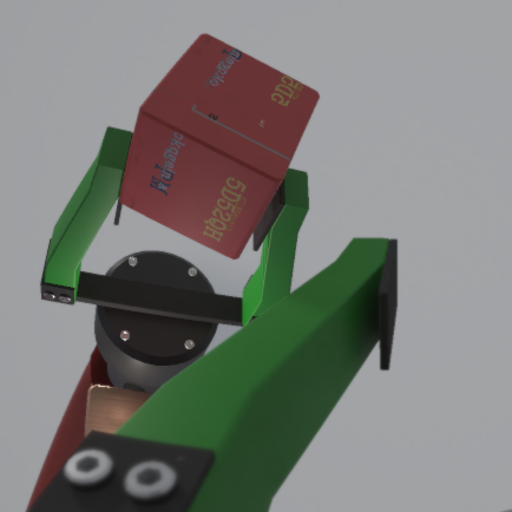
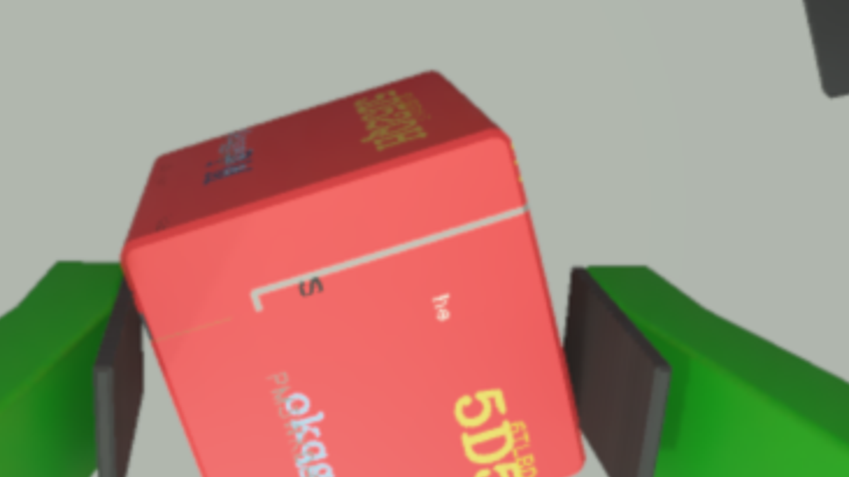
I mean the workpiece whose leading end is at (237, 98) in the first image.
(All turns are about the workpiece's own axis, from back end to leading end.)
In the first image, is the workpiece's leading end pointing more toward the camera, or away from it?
toward
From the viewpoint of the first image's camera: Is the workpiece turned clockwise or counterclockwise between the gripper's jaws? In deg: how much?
clockwise, 19°
